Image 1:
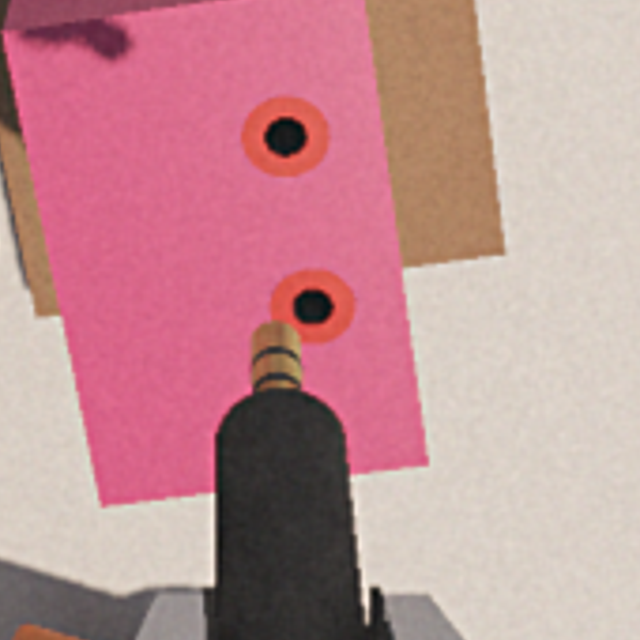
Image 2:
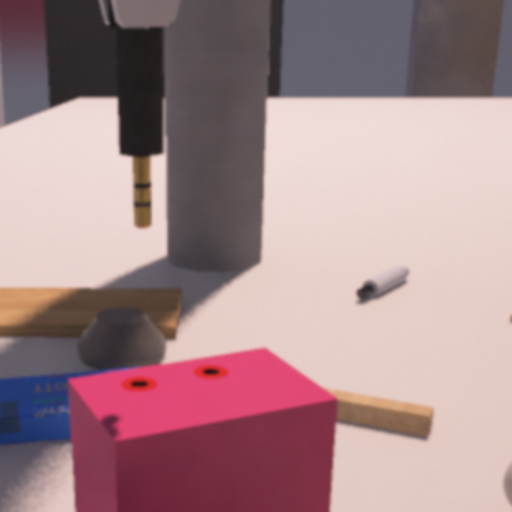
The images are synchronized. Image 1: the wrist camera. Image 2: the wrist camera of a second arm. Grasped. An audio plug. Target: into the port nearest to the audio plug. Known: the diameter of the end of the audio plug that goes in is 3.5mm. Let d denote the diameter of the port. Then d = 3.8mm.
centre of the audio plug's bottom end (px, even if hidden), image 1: [274, 339]
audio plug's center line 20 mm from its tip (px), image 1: [283, 496]
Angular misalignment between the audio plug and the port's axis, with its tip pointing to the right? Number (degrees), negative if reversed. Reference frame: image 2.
0
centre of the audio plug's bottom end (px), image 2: [142, 227]
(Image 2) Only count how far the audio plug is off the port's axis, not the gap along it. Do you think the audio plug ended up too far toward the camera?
Yes
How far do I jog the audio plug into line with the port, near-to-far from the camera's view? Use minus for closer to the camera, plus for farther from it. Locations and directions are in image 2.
+2 mm
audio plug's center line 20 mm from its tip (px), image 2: [141, 120]
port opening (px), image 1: [285, 136]
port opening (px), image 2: [139, 384]
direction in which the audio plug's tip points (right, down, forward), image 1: [0.03, -0.37, 0.93]
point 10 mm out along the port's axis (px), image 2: [138, 338]
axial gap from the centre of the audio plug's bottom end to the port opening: 33 mm
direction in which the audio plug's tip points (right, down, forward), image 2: [0.02, 0.93, 0.36]
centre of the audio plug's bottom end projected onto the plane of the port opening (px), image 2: [145, 387]
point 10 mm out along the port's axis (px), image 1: [289, 186]
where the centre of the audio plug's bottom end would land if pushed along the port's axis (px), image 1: [264, 147]
